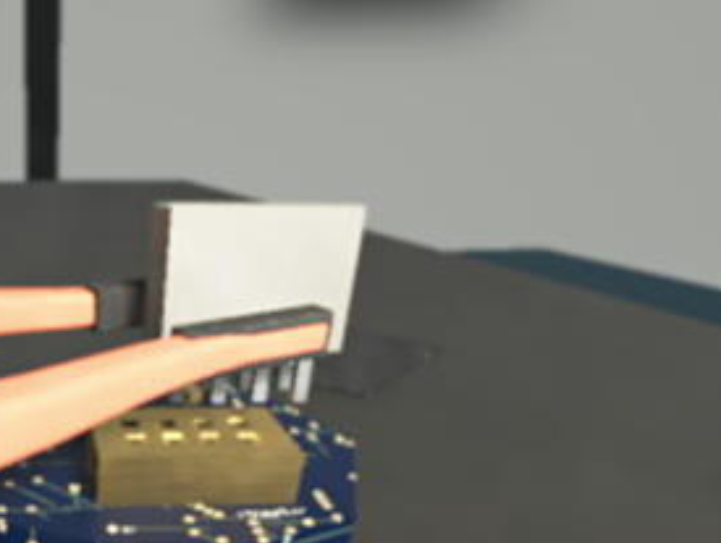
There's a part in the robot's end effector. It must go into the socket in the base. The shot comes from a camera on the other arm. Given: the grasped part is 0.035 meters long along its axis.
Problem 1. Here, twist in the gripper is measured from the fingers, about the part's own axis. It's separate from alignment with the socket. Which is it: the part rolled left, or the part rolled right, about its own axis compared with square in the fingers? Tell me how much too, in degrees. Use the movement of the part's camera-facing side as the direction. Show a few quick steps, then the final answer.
Across its leading end, its midline runs from (164, 395) to (294, 393)
Square in the fingers, that would run from (174, 402) to (281, 387)
So it's rolled about 21° left
Answer: 21° left
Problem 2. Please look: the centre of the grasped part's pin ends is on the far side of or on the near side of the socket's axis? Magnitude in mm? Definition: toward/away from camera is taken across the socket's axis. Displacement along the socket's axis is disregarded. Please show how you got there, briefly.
Leading end at (230, 394), socket at (189, 430)
Gap along the axis ≈ 10.7 mm
Pushed straight in, it lands at (222, 443)
Its miss has a component of 9.4 px to the near side
Scale that way ≈ 1.93 px/mm
Offset = 9.4 / 1.93 = 4.9 mm
Answer: 4.9 mm to the near side
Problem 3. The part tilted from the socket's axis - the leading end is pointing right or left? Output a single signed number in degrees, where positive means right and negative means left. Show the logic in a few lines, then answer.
Leading end at (230, 394)
30 mm back along its center line: (249, 232)
If it were straight, that would be at (253, 234)
The difference has a component of 4.0 px left
At about 5.77 px/mm, that's 4.0 / 5.77 = 0.7 mm
Its upper end leans asin(0.7 / 30) = 1° that way, so its leading end points right
Answer: 1
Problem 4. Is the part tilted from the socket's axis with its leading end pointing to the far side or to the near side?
near side
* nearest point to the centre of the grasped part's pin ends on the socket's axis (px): (194, 382)
